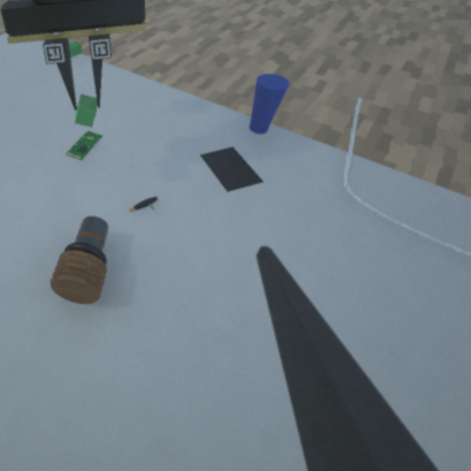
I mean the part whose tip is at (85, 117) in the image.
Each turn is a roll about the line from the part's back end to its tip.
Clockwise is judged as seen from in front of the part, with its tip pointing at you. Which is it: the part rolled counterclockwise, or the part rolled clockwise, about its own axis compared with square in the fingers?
clockwise
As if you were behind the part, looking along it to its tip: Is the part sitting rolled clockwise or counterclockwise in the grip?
counterclockwise
